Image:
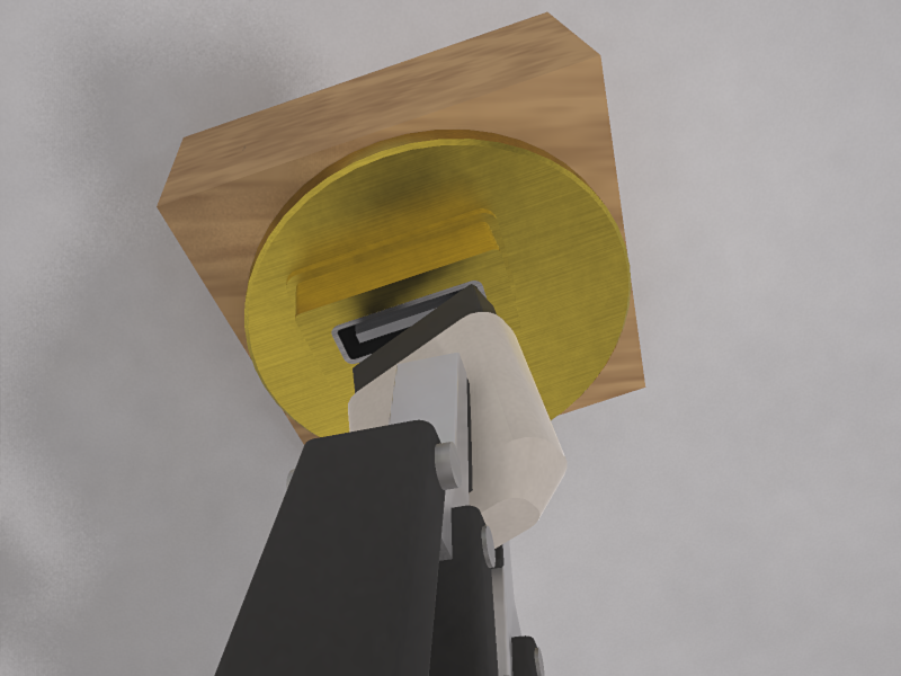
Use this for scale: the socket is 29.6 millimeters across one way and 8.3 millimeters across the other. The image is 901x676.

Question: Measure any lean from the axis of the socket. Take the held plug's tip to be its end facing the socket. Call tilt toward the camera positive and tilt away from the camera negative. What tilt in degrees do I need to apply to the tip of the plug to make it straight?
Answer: -2°
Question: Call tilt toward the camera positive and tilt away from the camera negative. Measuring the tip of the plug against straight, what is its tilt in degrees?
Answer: +2°
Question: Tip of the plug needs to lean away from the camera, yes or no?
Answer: Yes
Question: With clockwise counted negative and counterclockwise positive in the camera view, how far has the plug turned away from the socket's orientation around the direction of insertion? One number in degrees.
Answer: +21°
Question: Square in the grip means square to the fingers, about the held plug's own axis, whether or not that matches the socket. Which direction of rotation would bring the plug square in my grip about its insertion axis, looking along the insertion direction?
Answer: Clockwise
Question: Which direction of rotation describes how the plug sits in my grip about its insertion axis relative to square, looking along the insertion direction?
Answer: Counterclockwise
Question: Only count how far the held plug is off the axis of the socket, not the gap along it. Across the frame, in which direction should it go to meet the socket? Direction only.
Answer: left
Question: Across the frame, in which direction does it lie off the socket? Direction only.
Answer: right
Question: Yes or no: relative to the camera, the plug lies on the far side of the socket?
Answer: No
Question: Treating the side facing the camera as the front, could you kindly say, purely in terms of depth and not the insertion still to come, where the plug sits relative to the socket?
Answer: In front of it
